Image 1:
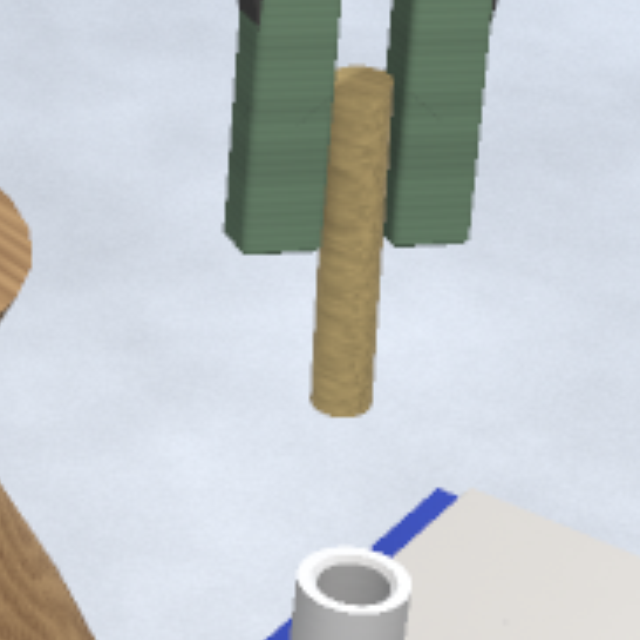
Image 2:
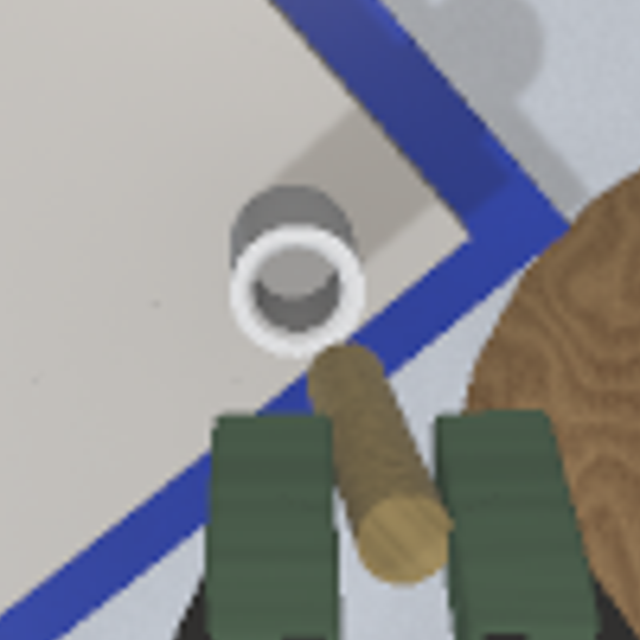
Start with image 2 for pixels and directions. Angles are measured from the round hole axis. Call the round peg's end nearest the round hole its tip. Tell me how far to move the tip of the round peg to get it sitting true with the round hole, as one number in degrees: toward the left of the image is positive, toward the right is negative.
-3°

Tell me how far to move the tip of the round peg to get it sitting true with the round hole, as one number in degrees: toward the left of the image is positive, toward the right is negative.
-3°

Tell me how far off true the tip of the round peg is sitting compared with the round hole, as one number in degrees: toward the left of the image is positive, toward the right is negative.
3°

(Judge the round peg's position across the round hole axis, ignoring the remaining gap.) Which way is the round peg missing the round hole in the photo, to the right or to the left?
It's missing it to the right.

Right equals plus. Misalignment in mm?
3.3 mm

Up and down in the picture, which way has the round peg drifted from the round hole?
Down

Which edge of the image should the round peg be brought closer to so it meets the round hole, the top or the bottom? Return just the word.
top

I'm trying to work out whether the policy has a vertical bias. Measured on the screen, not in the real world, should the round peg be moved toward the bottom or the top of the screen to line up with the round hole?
Top
